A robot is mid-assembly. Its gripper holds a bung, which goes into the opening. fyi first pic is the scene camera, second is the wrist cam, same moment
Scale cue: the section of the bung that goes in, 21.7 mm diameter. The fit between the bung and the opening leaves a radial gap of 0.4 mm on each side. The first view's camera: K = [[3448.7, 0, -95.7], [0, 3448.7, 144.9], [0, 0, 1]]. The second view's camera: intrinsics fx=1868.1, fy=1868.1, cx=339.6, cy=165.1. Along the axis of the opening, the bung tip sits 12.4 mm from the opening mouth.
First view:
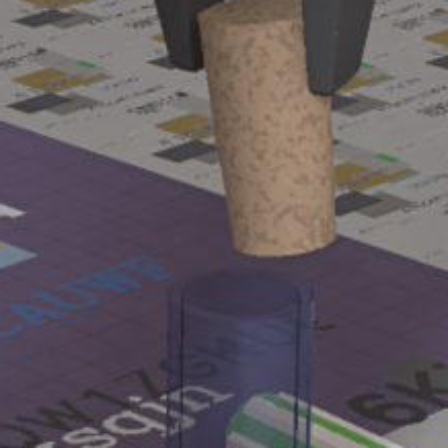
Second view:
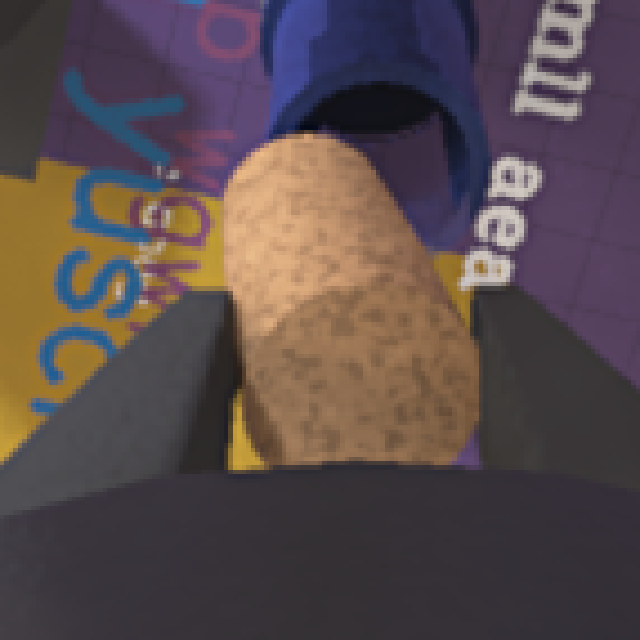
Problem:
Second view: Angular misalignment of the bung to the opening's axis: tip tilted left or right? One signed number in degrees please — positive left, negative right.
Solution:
+8.0
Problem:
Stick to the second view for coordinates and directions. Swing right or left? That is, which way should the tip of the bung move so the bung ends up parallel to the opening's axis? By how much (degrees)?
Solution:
right, 8.0 deg
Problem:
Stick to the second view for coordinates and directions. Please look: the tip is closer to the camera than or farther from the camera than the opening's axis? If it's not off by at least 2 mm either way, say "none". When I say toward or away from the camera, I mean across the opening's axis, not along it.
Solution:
none
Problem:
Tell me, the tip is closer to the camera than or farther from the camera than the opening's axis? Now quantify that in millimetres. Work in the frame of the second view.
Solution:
farther, 0.3 mm
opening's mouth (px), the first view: (240, 293)
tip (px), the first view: (285, 240)
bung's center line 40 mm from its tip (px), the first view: (263, 32)
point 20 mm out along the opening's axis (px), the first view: (242, 194)
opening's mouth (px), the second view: (377, 169)
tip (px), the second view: (303, 212)
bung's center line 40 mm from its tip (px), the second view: (356, 374)
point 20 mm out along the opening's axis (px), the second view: (382, 235)
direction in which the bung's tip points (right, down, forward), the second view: [-0.14, -0.36, 0.92]
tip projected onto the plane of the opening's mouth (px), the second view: (304, 172)
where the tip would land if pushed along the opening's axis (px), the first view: (283, 302)
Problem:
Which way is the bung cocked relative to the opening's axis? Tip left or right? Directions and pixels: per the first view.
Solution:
right
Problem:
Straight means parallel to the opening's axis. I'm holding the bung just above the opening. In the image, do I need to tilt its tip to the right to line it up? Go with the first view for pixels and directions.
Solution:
No
